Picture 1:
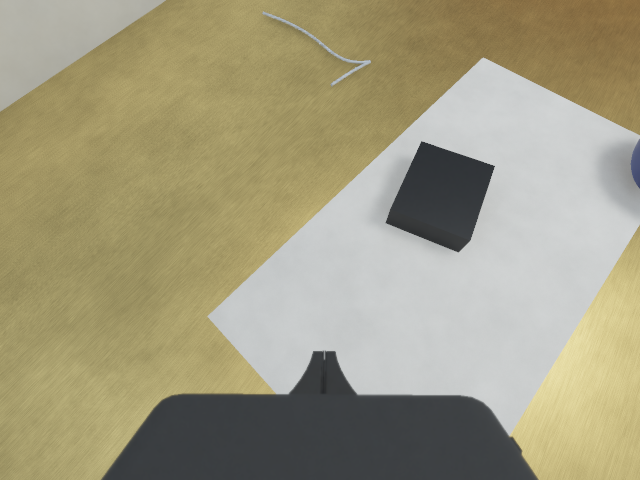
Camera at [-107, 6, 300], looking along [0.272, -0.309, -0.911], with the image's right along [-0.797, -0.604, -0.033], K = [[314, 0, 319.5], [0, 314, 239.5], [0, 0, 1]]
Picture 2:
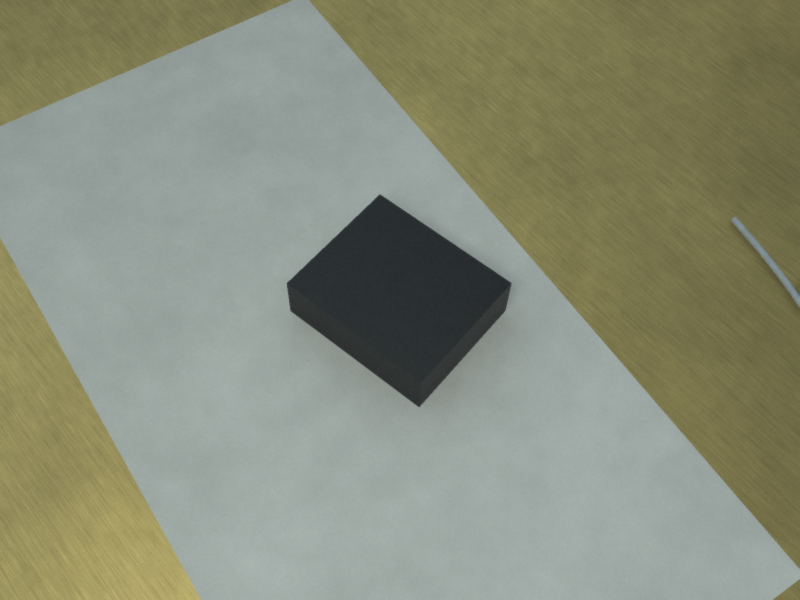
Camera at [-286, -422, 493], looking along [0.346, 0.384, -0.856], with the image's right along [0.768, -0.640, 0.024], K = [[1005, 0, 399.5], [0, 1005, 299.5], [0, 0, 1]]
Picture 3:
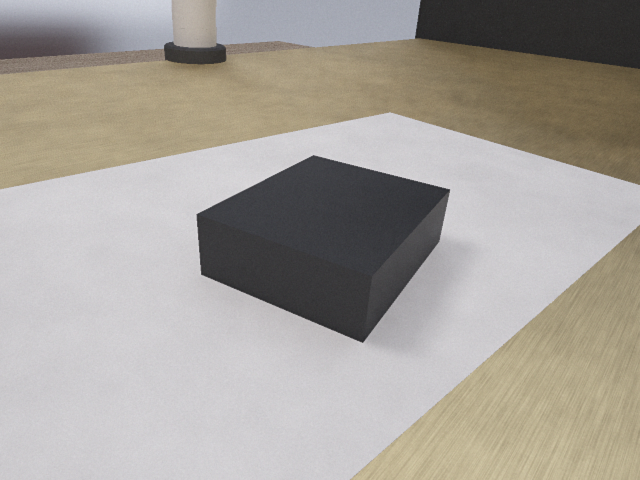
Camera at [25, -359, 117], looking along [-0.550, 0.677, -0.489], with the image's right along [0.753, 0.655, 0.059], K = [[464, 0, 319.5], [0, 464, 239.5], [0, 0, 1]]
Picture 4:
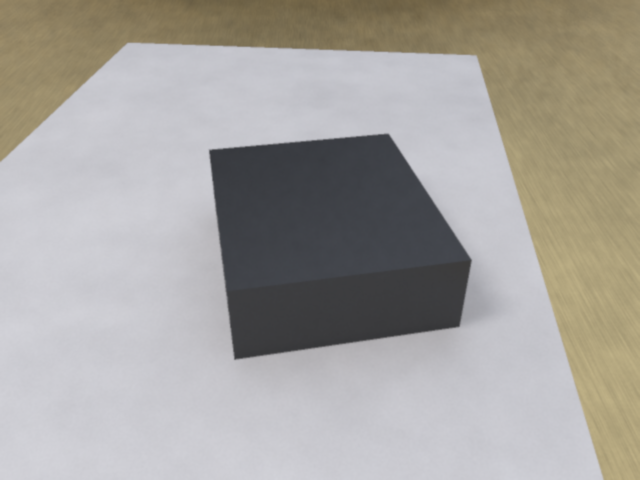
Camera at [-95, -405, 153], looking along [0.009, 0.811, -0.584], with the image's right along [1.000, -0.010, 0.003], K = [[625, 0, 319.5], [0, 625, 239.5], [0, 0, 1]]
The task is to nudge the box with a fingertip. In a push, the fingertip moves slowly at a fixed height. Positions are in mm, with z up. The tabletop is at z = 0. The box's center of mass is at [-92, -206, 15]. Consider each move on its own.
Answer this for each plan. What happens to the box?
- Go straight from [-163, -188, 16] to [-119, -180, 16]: It slides, and turns clockwise by about 15° (seen from above).
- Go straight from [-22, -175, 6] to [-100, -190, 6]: It slides, and turns counterclockwise by about 45° (seen from above).
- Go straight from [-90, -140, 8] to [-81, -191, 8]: It slides, and turns clockwise by about 10° (seen from above).
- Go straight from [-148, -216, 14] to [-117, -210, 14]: It slides along with almost no turn.
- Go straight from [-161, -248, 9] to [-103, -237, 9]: It slides, and turns counterclockwise by about 15° (seen from above).
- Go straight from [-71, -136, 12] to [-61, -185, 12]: It slides, and turns clockwise by about 20° (seen from above).
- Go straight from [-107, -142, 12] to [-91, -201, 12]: It slides along with almost no turn.
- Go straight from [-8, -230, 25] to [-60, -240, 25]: It slides, and turns clockwise by about 15° (seen from above).
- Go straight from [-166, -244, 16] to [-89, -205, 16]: It slides along with almost no turn.
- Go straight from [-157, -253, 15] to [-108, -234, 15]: It slides, and turns counterclockwise by about 10° (seen from above).
